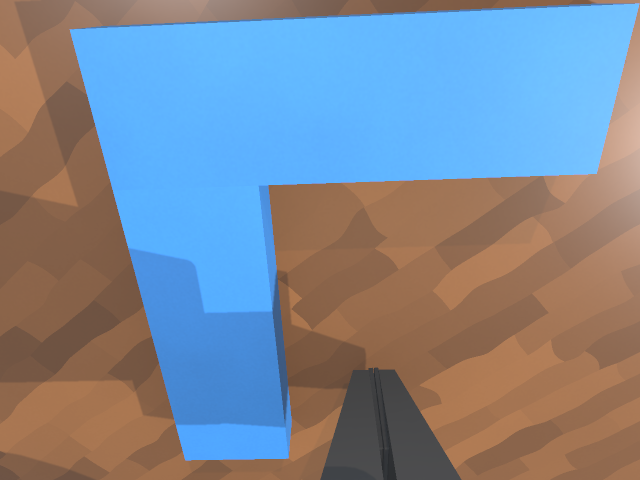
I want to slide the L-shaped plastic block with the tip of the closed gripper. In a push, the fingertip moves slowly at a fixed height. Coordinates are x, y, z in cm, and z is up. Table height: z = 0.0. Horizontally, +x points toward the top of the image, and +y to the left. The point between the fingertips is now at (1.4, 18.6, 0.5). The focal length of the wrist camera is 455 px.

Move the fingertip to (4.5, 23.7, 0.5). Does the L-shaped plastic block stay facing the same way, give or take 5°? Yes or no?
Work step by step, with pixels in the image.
The push goes from (372, 387) to (179, 295).
In the image, it goes mostly left.
The center of mass is at (281, 220).
The push's line passes below the center of mass.
Pushing left, below the center of mass, turns it clockwise.
Answer: No
